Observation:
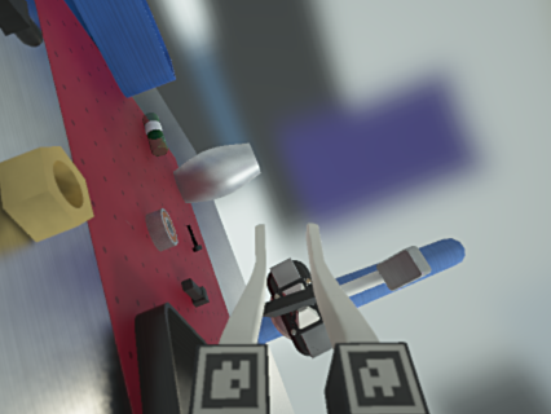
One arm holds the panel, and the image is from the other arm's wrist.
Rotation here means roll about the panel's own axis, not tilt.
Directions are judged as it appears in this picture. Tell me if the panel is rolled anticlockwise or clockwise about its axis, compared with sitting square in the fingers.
clockwise
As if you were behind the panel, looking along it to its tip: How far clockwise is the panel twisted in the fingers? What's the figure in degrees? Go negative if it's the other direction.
-7.4
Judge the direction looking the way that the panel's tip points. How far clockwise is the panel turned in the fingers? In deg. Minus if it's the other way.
-7.4
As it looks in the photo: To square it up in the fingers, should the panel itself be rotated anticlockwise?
yes
